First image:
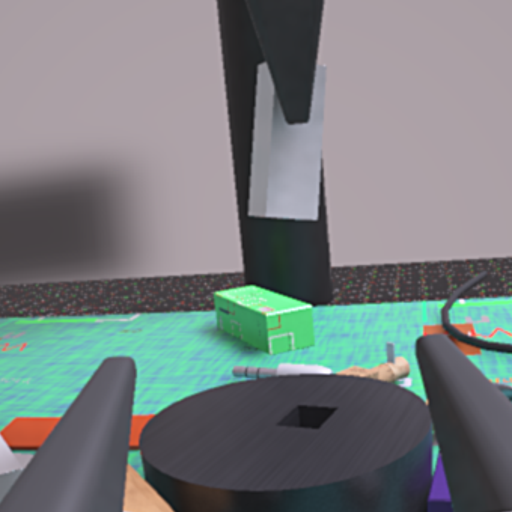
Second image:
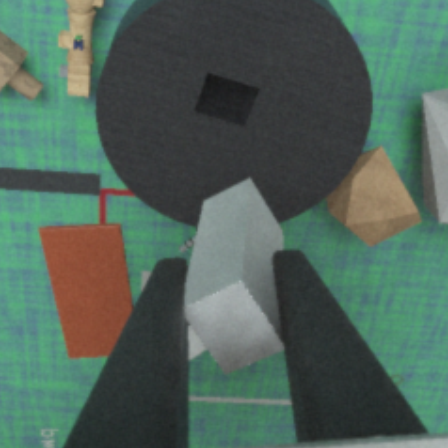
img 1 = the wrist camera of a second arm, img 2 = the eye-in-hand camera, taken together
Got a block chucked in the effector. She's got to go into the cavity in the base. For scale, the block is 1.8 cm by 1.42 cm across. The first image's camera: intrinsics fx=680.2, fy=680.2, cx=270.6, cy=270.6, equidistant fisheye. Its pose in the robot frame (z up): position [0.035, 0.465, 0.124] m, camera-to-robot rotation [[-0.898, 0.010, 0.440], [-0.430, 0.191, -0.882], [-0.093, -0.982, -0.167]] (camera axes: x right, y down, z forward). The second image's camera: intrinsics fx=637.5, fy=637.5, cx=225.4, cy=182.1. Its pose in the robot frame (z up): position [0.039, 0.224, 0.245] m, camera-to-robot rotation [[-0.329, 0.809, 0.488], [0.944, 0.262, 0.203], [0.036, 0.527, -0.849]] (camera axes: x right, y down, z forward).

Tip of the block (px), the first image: [282, 217]
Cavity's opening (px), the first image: [307, 416]
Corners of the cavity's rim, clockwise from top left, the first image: [275, 425], [298, 404], [338, 407], [318, 429]
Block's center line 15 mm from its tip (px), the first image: [285, 171]
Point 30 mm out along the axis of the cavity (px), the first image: [300, 334]
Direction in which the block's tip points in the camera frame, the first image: [-0.06, 0.99, 0.08]
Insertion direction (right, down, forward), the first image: [0.09, 0.98, 0.17]
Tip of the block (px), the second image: [243, 216]
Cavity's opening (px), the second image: [226, 100]
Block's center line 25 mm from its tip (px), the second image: [239, 263]
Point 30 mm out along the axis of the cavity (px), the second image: [230, 139]
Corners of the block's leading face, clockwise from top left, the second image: [204, 201], [250, 177], [282, 231], [237, 252]
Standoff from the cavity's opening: 6.98 cm
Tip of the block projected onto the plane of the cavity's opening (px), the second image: [232, 106]
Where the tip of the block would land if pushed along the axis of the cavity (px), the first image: [300, 418]

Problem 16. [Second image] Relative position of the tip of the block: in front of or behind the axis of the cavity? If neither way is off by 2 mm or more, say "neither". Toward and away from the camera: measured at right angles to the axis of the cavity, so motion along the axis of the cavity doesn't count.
Behind

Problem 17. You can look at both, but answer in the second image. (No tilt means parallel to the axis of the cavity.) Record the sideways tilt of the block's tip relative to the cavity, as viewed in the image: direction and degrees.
Right, 5°

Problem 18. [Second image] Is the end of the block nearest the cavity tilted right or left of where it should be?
right

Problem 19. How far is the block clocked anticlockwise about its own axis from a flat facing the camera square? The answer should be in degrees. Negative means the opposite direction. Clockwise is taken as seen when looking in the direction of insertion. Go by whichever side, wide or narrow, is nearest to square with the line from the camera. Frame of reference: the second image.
+34

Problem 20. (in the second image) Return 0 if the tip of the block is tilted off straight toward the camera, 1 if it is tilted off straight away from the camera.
1

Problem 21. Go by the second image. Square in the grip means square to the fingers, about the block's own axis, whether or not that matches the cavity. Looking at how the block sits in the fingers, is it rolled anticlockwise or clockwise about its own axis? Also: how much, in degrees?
Anticlockwise, 27°

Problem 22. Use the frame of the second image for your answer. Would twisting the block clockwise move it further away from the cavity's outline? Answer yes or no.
Yes

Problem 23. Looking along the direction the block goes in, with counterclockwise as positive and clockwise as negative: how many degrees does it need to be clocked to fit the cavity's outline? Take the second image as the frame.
40°
